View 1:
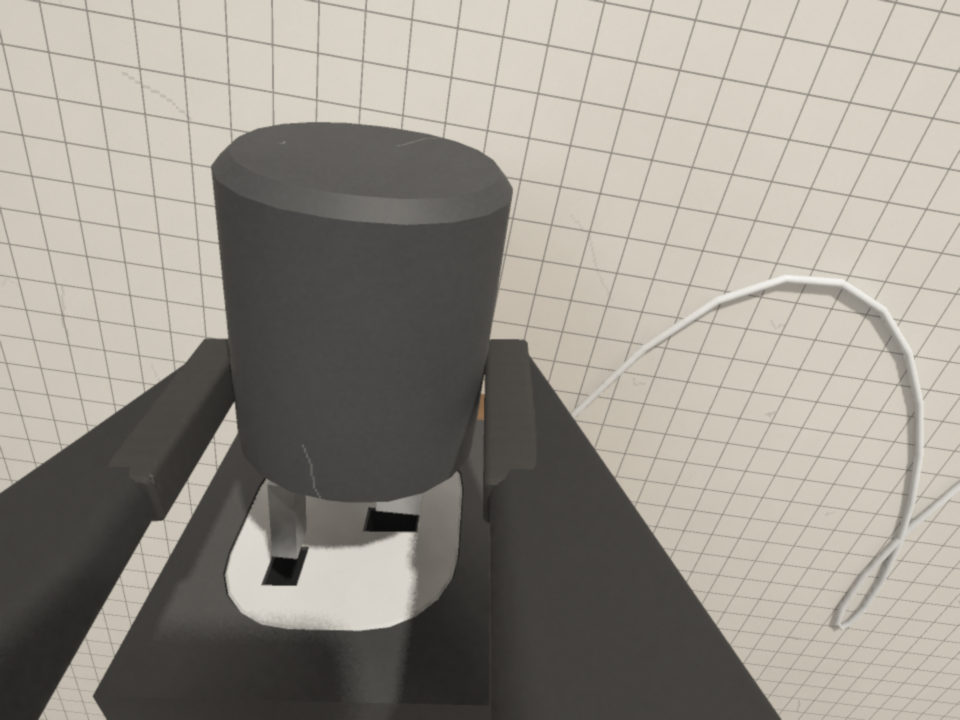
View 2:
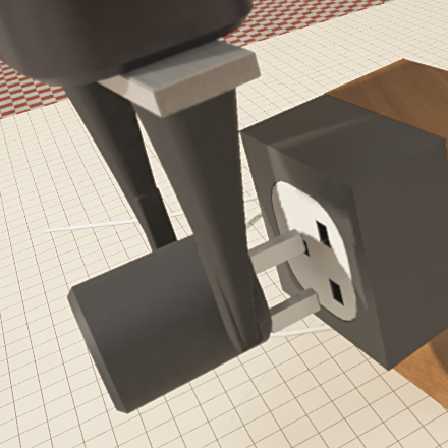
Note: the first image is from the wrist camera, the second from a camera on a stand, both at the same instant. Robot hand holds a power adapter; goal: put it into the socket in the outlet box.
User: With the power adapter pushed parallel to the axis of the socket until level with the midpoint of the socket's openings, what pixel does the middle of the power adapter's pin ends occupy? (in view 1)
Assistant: (361, 521)
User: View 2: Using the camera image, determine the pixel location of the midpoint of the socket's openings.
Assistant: (312, 252)
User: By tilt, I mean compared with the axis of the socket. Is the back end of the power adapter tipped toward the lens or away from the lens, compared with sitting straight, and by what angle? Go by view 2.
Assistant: Away from the lens, 6°
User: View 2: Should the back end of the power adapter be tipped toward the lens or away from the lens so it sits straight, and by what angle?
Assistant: Toward the lens, 6°
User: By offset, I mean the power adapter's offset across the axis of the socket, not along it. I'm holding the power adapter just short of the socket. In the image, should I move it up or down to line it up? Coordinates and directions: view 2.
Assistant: down
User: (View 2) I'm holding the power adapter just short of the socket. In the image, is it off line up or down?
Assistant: up
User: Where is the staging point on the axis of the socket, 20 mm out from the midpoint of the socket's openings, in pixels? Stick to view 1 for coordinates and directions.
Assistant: (339, 436)
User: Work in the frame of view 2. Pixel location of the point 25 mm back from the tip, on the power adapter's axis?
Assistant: (220, 291)
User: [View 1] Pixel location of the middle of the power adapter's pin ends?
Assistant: (358, 502)
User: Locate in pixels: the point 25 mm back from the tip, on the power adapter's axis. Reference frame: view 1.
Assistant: (362, 391)
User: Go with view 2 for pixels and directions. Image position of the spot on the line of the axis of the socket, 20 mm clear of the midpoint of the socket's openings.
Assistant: (258, 283)
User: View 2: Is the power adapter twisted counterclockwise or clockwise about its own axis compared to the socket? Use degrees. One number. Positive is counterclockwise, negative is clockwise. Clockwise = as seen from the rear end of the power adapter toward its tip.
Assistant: 1
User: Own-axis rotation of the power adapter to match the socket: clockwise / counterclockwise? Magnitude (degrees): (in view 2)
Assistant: 1° clockwise
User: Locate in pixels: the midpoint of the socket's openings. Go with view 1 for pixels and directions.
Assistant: (352, 518)
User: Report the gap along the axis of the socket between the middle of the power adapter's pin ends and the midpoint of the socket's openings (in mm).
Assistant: 5.0
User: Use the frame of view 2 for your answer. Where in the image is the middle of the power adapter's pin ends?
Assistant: (295, 256)
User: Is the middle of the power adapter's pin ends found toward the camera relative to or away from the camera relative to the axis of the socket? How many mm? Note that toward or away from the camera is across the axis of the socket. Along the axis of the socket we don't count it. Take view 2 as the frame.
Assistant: 1.0 mm away
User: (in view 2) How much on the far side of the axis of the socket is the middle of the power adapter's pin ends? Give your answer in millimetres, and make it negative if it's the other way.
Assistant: 1.0
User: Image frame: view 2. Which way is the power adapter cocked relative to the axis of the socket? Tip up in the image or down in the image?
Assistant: down
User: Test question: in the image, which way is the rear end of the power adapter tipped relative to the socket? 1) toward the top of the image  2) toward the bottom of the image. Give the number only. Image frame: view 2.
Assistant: 1
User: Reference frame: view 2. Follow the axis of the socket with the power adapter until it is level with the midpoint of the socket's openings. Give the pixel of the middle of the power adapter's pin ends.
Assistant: (308, 248)
